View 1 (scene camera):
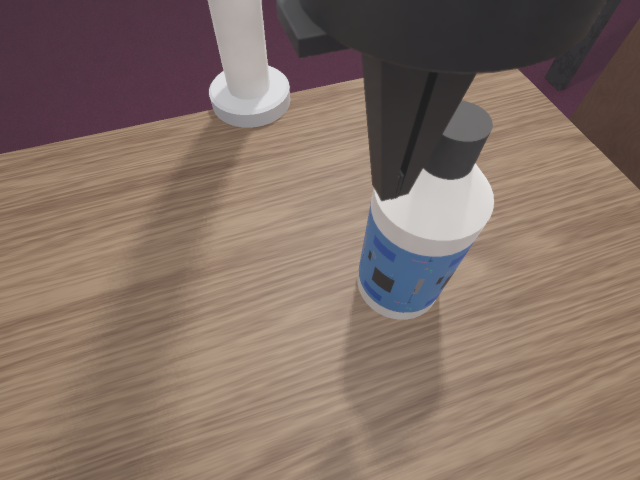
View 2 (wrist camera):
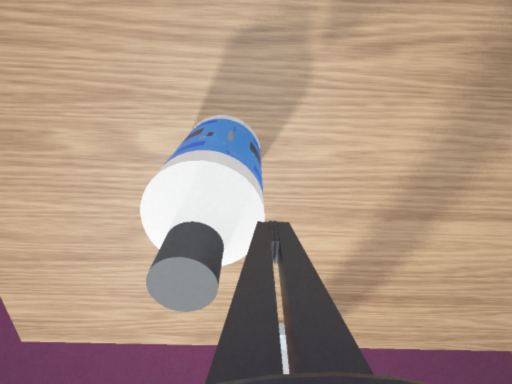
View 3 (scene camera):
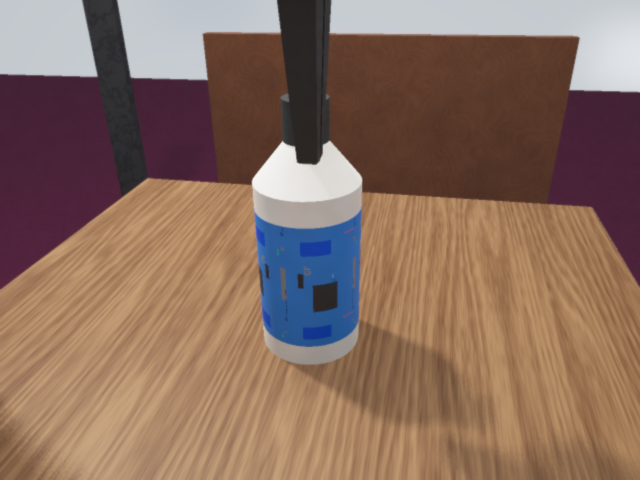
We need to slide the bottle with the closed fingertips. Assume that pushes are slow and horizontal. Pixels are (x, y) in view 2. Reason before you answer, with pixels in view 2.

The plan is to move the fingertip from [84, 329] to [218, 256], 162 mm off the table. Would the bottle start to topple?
Center of mass: [214, 182]
The push is 162 mm up, and the edge of the base is 34 mm past the center of mass.
Tipping takes table friction over about 0.2, and most tables have more.
Answer: Yes
